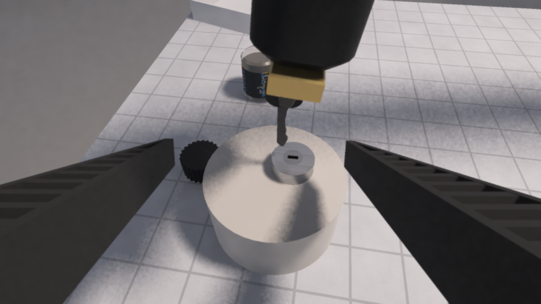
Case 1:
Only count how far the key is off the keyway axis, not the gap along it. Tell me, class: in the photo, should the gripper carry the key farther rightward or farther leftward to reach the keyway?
It should carry it farther rightward.
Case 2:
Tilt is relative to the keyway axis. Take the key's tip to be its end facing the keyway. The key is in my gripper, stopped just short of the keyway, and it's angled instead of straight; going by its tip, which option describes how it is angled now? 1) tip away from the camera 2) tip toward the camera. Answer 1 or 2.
1
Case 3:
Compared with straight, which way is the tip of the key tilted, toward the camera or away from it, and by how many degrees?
Away from the camera, 3.0°
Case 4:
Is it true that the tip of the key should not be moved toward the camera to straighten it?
No
